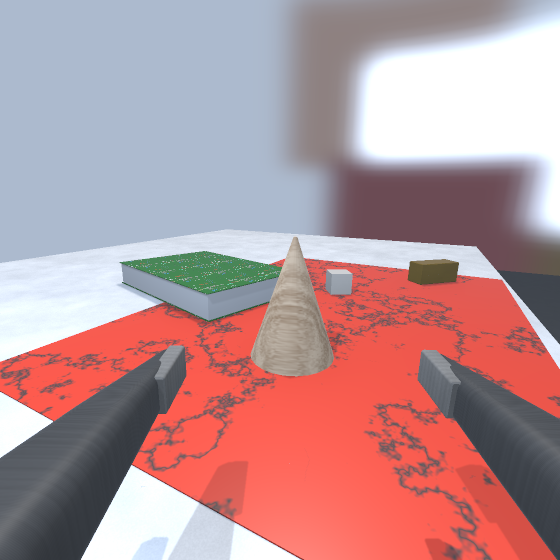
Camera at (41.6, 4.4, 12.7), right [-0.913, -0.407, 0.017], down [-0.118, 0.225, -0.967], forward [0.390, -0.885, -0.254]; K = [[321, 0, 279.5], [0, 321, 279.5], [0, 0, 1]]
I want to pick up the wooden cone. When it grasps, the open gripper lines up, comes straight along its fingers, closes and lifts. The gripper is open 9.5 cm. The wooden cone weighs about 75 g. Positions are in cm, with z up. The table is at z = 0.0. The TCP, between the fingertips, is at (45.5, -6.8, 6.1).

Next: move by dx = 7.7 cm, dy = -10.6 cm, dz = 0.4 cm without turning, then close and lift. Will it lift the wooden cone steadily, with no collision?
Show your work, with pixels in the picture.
Open fingertips: (196, 275) and (316, 277)
Their height above the table: 6.5 cm
Way in: clear.
The fingers overlap it by 1.7 cm from their tips.
Width at the pads: 2.8 cm
Once gripped, the pads press on it about 20° from head-on.
Weight: about 75 g
Center of mass: (292, 325)
The pads can hold that.
Answer: Yes.
